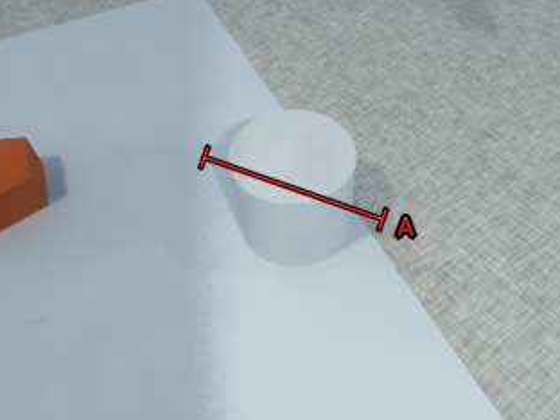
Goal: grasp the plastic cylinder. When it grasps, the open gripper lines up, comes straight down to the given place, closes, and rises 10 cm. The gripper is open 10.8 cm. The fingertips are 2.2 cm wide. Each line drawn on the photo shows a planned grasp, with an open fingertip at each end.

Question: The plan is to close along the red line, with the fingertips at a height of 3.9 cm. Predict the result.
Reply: It's held firmly, and lifts cleanly.
